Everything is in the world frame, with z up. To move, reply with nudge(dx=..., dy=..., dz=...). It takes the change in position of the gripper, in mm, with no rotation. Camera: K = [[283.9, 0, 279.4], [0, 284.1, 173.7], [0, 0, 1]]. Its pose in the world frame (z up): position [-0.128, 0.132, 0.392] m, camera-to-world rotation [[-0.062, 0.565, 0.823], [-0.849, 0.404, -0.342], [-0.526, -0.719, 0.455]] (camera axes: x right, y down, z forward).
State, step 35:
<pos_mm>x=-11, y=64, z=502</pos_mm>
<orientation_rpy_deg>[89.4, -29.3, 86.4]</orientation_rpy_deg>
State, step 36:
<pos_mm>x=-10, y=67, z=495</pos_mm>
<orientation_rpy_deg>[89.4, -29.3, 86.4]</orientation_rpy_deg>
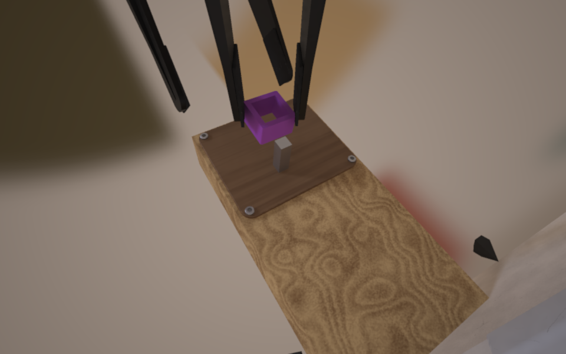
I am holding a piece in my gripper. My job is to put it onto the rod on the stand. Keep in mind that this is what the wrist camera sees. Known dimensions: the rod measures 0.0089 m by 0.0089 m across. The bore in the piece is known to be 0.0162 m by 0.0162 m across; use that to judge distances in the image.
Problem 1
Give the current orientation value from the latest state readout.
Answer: [89.4, -29.3, 86.4]
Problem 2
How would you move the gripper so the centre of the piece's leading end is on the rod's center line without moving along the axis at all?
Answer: nudge(dx=0, dy=-14, dz=1)
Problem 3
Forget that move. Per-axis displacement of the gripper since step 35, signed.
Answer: x=1, y=3, z=-7
